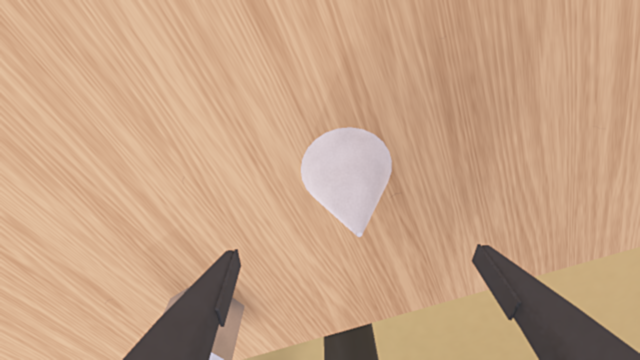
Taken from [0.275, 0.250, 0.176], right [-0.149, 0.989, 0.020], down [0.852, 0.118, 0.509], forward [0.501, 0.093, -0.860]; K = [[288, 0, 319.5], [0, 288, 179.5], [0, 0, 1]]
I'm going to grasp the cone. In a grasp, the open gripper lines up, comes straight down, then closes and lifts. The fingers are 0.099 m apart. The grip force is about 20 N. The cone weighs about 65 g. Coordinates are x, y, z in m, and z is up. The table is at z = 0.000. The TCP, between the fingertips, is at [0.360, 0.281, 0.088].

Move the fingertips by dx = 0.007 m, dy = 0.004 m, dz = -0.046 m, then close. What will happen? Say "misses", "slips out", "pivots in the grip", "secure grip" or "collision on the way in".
secure grip
